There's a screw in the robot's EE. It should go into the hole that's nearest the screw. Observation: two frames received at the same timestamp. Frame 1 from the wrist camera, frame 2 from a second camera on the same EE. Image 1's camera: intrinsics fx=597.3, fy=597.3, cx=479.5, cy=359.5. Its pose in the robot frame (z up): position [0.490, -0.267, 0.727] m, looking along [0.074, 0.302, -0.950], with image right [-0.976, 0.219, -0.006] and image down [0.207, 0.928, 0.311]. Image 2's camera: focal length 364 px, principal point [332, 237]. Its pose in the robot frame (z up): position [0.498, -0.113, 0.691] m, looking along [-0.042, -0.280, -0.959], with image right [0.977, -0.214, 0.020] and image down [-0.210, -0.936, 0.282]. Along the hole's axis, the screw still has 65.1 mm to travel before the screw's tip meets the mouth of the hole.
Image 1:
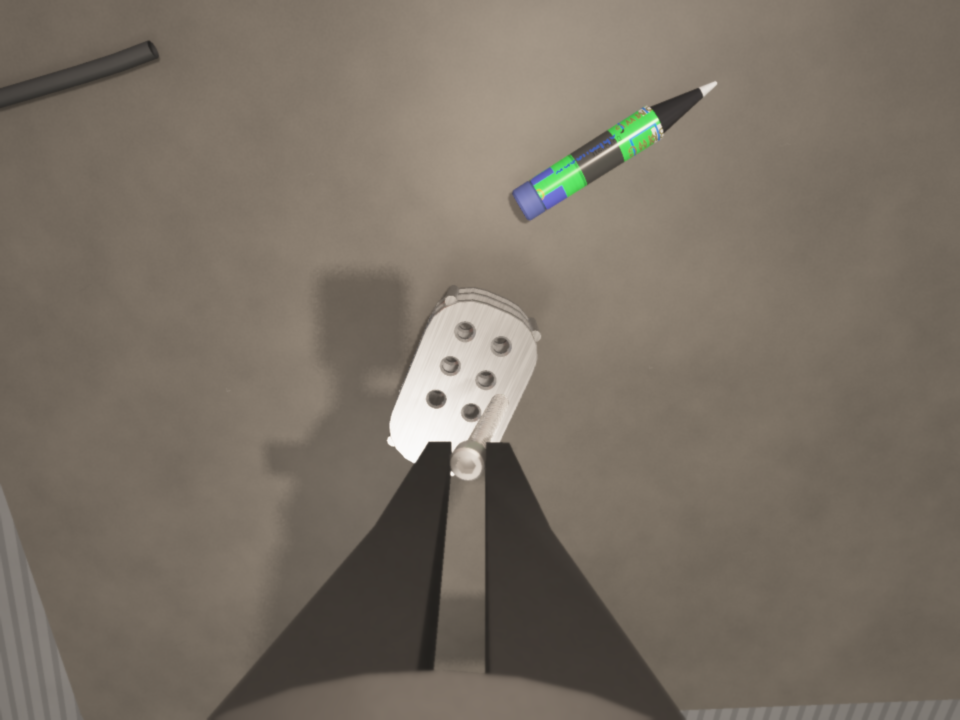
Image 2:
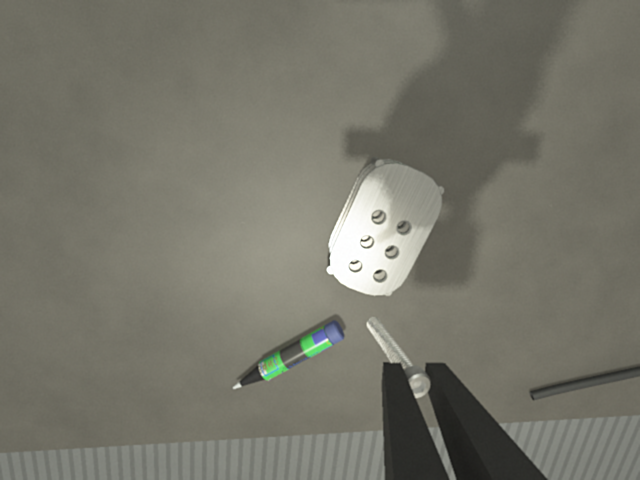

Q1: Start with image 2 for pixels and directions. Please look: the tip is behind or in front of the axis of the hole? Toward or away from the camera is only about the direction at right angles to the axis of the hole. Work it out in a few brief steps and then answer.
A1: Image 2: tip at [372, 322], hole at [355, 266]
Image 1: tip at [500, 402], hole at [501, 346]
Let g be the gap along the axis, d the offset away from image 2's camera, and s the offset to the right in image 2
s ≈ 1.8 mm
In image 2 it looks 25.4 mm out along the axis: 0.37 g + 0.93 d - 0.01 s = 25.4
In image 1 it looks 17.5 mm out along the axis: 0.29 g - 0.95 d + 0.14 s = 17.5
Solving: g = 64.7 mm, d = 1.6 mm
So: Behind
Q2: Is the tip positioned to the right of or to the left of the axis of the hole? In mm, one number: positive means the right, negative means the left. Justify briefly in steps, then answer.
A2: Tip at [372, 322], hole at [355, 266]
Gap along the axis ≈ 65.1 mm
Pushed straight in, it lands at [359, 268]
Its miss has a component of 2.9 px to the right
Scale that way ≈ 1.65 px/mm
Offset = 2.9 / 1.65 = 1.8 mm
So: 1.8
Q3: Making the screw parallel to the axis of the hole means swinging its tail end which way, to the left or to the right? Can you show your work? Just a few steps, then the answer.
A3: Tip at [372, 322]
30 mm back along its center line: [401, 363]
If it were straight, that would be at [383, 365]
The difference has a component of 18.5 px to the right
At about 2.81 px/mm, that's 18.5 / 2.81 = 6.6 mm
Its tail end leans asin(6.6 / 30) = 13° that way, so its tip points to the left
So: Left
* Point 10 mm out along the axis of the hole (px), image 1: [501, 353]
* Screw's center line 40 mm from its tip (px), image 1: [468, 459]
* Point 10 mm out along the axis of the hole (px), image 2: [357, 272]
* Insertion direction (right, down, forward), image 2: [-0.02, -0.28, 0.96]
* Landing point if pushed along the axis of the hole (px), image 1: [496, 343]
